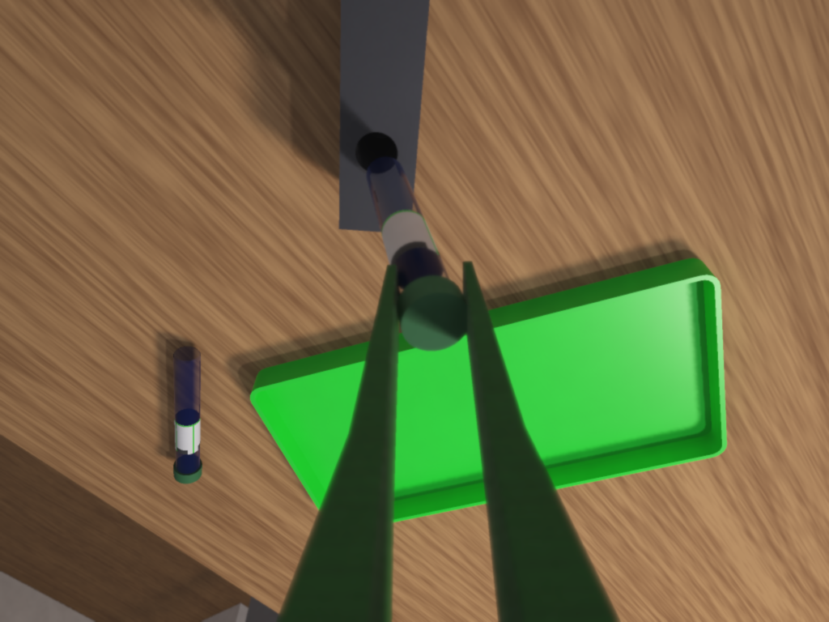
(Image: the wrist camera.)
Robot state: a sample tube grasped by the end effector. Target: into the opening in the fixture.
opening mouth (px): (376, 153)
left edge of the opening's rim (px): (355, 149)
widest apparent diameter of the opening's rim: 43 px
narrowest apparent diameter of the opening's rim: 41 px
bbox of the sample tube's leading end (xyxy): [367, 157, 401, 190]
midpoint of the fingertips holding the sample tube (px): (430, 282)
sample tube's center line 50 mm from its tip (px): (407, 239)
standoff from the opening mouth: 8 mm
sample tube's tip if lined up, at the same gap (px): (375, 161)
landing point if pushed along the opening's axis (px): (385, 166)
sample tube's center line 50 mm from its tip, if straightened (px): (377, 239)

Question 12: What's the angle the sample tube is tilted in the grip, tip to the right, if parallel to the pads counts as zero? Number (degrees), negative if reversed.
-10

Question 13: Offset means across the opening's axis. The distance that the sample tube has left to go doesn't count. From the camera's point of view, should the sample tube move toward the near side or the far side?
Toward the near side.
